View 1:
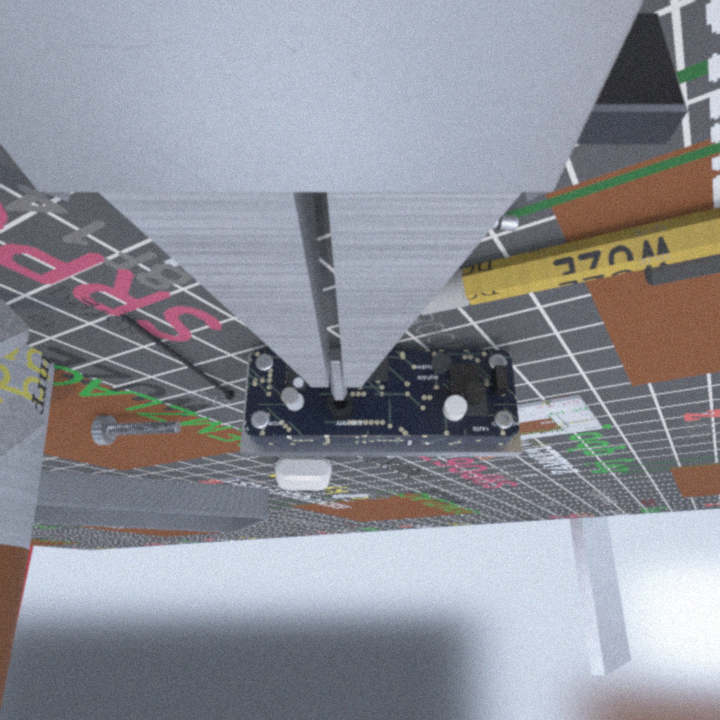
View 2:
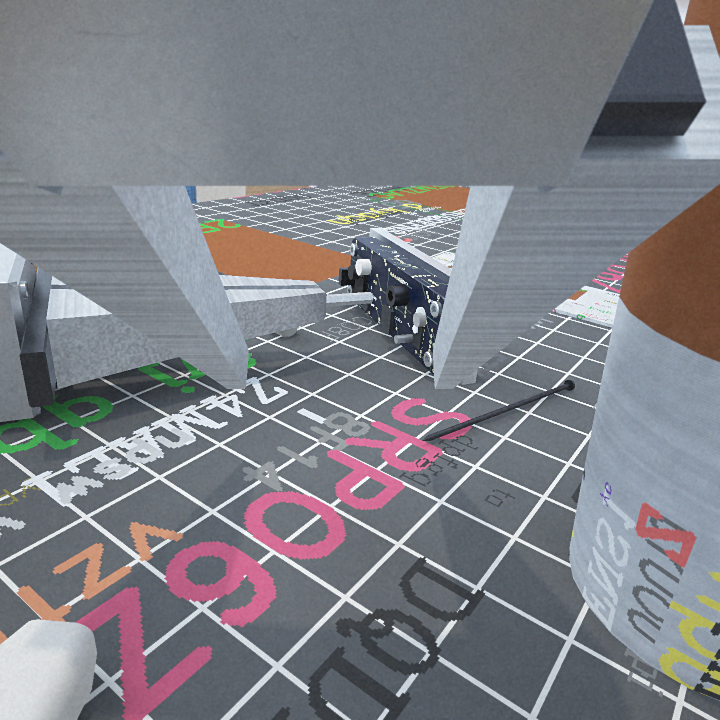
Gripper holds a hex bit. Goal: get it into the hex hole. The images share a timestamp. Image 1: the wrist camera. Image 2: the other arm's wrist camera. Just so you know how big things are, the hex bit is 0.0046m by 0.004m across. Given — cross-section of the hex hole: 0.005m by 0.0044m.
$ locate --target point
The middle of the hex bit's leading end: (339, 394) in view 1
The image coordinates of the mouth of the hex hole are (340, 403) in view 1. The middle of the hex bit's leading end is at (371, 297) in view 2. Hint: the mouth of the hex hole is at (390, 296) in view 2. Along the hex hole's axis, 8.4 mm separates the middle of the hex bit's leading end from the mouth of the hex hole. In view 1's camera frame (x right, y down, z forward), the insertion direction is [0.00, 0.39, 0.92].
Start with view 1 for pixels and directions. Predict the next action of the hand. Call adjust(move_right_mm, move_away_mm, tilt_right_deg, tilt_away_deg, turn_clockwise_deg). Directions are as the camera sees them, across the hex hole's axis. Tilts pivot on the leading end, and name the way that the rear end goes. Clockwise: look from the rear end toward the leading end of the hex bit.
adjust(0.0, -0.1, 0, 0, 0)

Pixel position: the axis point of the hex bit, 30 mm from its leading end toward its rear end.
(335, 355)

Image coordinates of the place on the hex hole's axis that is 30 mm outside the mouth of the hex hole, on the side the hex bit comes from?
(336, 368)

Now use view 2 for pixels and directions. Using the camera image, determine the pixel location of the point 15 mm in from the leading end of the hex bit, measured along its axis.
(336, 300)

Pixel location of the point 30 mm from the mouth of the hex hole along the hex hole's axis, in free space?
(320, 301)

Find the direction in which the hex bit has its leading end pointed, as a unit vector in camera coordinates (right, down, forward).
[0.92, -0.11, 0.38]

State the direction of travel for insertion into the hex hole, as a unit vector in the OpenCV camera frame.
[0.92, -0.11, 0.38]

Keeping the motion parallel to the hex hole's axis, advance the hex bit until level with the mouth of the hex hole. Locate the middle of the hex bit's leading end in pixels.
(390, 296)

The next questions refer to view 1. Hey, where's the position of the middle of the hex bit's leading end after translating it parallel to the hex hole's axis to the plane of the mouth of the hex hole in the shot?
(340, 402)
